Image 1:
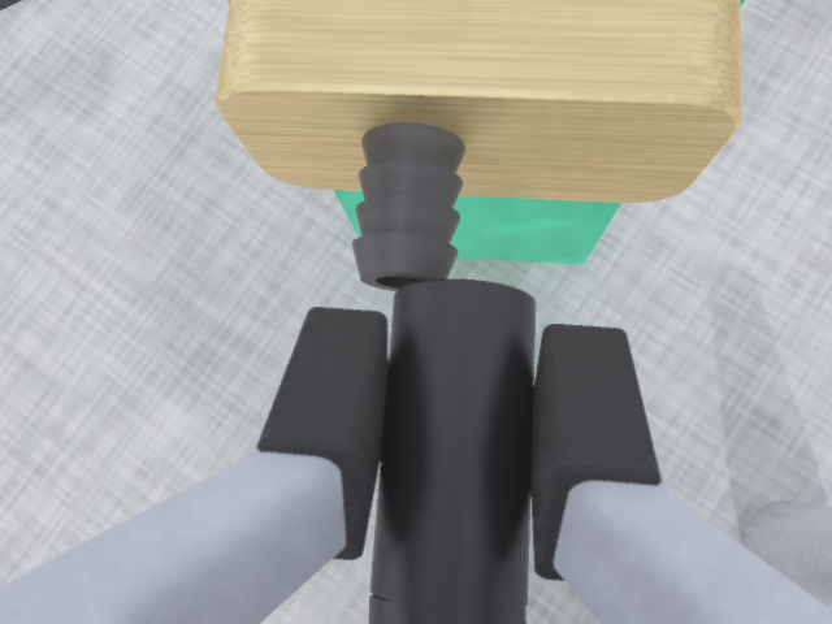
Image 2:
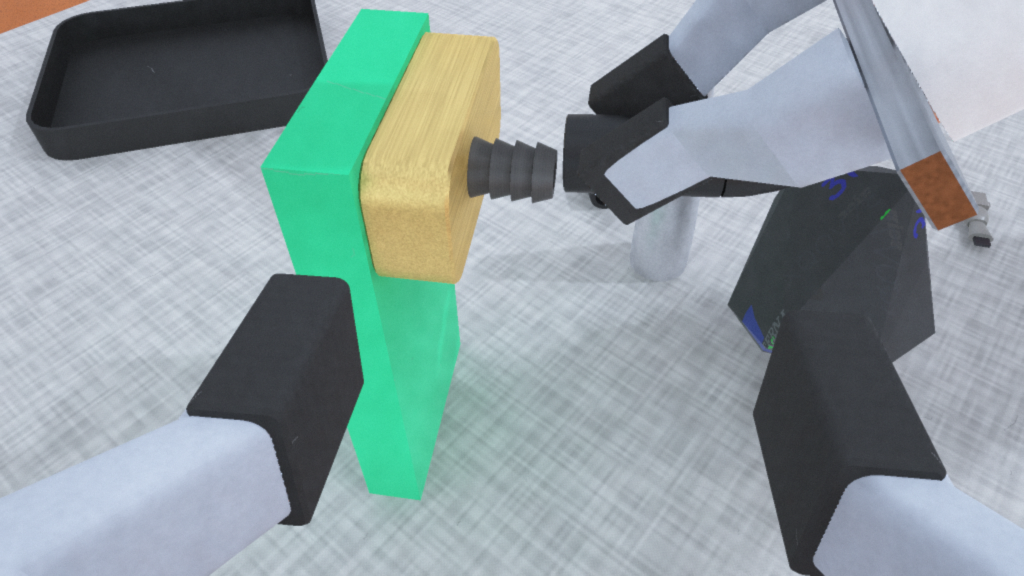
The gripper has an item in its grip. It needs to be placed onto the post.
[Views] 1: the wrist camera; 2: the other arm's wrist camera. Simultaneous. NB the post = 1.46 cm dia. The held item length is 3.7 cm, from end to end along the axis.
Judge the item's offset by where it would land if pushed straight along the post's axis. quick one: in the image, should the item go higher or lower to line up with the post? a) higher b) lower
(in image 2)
b
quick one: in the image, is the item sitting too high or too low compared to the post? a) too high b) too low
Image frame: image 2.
a
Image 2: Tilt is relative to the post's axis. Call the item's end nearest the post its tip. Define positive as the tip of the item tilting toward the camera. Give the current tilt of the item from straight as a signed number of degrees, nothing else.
-2
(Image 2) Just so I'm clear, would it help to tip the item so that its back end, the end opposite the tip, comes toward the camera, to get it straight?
No
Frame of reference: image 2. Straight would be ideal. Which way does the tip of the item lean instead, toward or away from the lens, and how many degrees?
Away from the lens, 2°
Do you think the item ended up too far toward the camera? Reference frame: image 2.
No
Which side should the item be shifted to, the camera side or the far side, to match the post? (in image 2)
The camera side, 6.8 mm.
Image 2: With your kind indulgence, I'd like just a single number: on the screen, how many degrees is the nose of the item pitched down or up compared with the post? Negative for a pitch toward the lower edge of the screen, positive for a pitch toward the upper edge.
-3°
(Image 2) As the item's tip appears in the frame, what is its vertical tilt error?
Tip tilted down
